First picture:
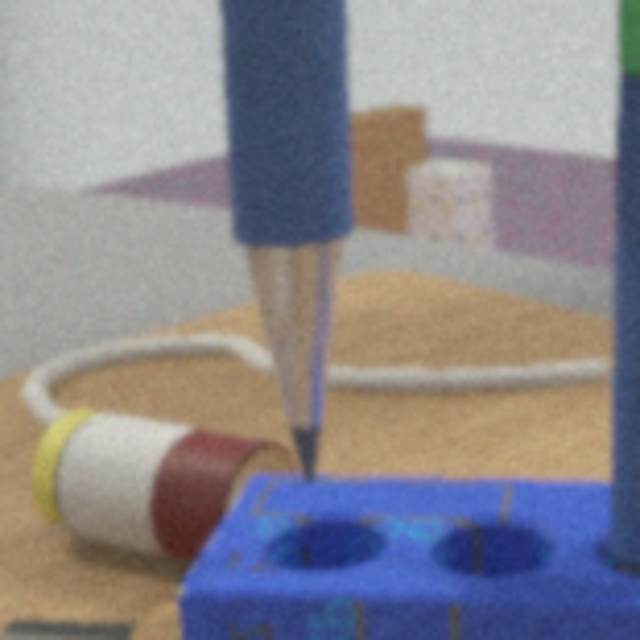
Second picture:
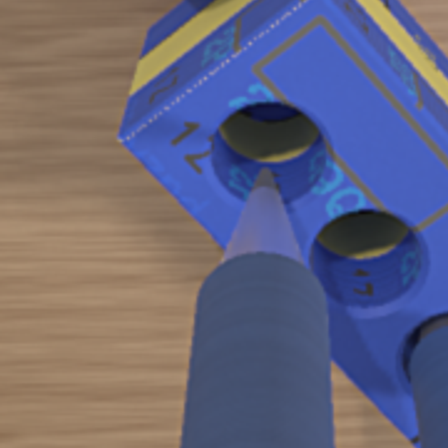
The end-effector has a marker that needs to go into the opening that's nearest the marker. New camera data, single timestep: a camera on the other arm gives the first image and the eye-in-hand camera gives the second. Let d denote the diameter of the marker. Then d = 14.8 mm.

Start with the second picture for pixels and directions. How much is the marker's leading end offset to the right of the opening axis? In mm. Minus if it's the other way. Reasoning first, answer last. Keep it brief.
Leading end at (265, 172), opening at (268, 158)
Gap along the axis ≈ 7.9 mm
Pushed straight in, it lands at (266, 146)
Its miss has a component of 2.4 px to the left
Scale that way ≈ 7.04 px/mm
Offset = 2.4 / 7.04 = 0.3 mm
Answer: -0.3
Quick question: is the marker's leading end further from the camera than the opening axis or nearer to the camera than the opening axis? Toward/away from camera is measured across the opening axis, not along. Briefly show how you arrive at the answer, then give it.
The second picture: leading end at (265, 172), opening at (268, 158)
The first picture: leading end at (309, 480), opening at (324, 539)
Let g be the gap along the axis, d the offset away from the second picture's camera, and s the offset to the right in the second picture
s ≈ -0.3 mm
In the second picture it looks 2.0 mm out along the axis: 0.45 g + 0.89 d = 2.0
In the first picture it looks 7.7 mm out along the axis: 0.9 g - 0.35 d + 0.24 s = 7.7
Solving: g = 7.9 mm, d = -1.8 mm
Answer: Nearer
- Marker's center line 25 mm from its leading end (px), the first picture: (296, 293)
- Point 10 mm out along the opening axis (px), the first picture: (318, 468)
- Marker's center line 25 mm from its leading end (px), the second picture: (262, 272)
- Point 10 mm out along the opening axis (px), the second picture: (267, 192)
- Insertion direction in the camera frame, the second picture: [0.00, -0.32, 0.95]
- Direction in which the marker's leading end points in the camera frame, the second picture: [-0.01, -0.33, 0.95]
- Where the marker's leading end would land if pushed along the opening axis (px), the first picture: (314, 536)
